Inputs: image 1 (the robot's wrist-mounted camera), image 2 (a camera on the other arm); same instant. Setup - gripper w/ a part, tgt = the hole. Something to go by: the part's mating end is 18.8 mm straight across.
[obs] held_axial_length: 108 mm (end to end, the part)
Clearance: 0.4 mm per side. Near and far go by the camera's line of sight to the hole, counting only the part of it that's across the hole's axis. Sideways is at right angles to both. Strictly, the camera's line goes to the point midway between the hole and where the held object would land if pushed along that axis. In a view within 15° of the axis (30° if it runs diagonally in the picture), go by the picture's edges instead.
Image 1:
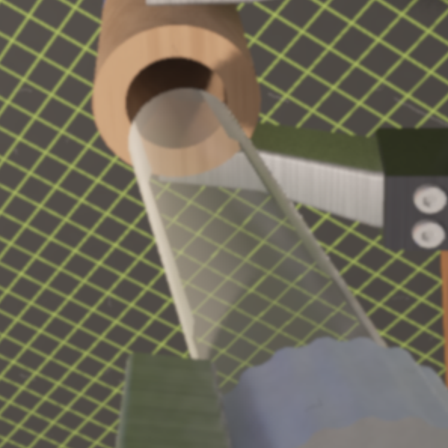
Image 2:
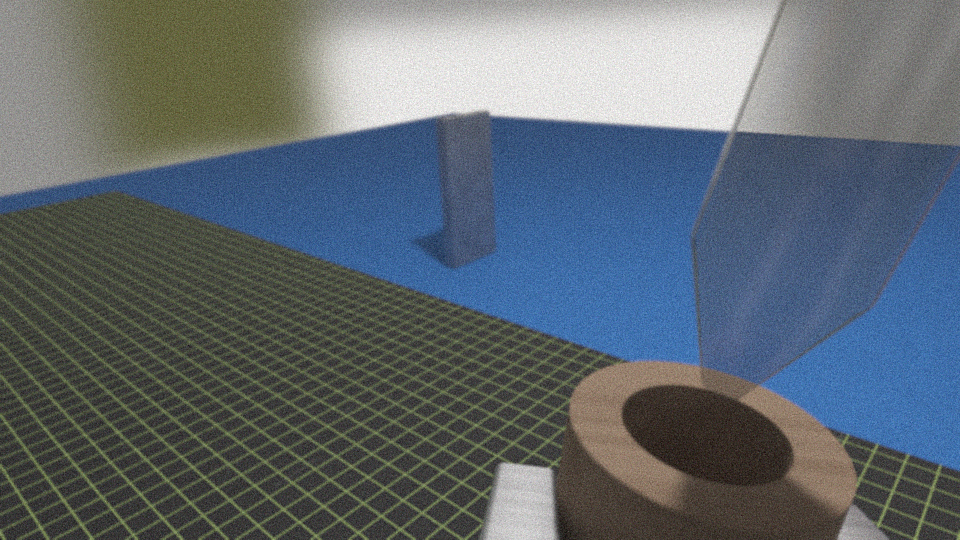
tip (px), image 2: [721, 386]
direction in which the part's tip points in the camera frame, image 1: [-0.03, -0.28, 0.96]
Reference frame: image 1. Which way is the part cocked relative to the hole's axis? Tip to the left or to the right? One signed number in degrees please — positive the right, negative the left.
-8
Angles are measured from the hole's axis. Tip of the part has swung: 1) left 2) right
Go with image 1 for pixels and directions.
1
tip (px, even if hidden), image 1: [168, 109]
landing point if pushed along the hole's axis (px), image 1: [168, 98]
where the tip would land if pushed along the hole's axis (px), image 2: [711, 423]
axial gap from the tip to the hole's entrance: 0.0051 m
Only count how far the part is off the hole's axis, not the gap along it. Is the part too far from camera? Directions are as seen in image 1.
No
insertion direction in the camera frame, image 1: [0.09, -0.38, 0.92]
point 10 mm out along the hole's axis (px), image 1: [177, 126]
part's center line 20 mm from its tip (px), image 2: [792, 236]
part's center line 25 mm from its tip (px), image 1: [191, 158]
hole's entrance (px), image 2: [704, 429]
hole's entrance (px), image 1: [175, 103]
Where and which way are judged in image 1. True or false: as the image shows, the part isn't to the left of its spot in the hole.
False
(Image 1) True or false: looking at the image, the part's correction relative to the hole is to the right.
True
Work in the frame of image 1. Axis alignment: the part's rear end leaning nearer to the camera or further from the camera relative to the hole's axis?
nearer
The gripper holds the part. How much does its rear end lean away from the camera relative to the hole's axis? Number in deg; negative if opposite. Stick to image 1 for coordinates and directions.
-6
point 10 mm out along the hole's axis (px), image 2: [724, 355]
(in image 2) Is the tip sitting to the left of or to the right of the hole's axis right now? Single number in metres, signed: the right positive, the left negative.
0.0006
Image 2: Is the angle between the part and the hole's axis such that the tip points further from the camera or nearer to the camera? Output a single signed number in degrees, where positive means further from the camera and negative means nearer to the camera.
5
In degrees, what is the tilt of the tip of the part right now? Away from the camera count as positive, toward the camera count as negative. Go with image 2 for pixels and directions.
+5°
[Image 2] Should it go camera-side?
Yes.
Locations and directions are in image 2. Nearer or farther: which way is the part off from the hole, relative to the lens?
Farther
